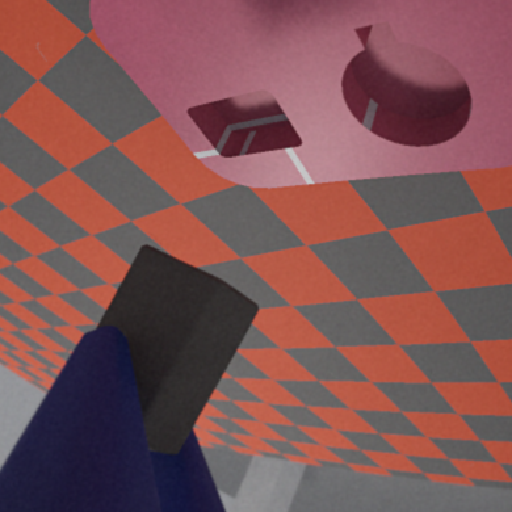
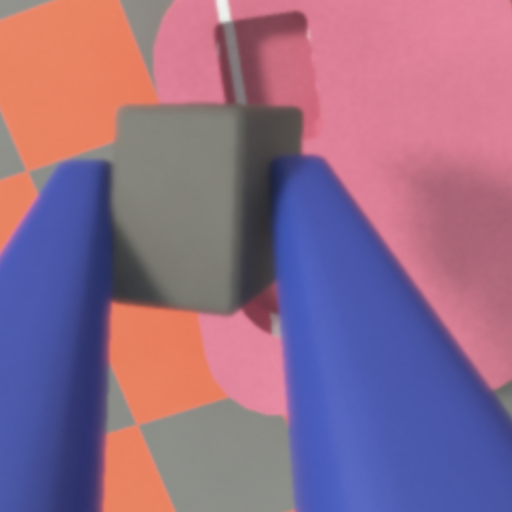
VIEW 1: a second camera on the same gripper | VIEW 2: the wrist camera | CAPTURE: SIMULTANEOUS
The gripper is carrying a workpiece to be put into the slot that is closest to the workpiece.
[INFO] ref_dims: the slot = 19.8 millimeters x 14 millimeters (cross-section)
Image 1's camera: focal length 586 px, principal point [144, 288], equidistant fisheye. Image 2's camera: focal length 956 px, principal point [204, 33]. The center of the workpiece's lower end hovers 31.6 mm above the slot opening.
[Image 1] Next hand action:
Tilt the workpiece's rear end 2.8° right and 21.7° towards the camera, pivoting on its leading end. Turn it 8.6° counterclockwise, as seen from its rear end. Shift the workpiece 5 mm left. Then guide it straight in.
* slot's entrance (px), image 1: [243, 126]
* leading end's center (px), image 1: [201, 273]
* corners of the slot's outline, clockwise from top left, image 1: [183, 109], [268, 88], [305, 145], [222, 158]
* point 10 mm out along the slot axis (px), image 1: [224, 164]
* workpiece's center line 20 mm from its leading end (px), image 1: [140, 383]
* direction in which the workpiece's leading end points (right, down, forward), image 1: [0.49, -0.87, 0.00]
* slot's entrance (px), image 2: [268, 80]
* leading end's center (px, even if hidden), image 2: [249, 182]
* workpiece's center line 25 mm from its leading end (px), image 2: [182, 205]
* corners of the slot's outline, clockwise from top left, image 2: [211, 23], [305, 9], [324, 136], [232, 149]
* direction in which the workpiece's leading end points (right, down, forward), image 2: [0.30, 0.06, 0.95]
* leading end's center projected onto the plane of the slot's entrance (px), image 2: [250, 104]
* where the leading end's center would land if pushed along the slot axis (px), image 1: [266, 136]
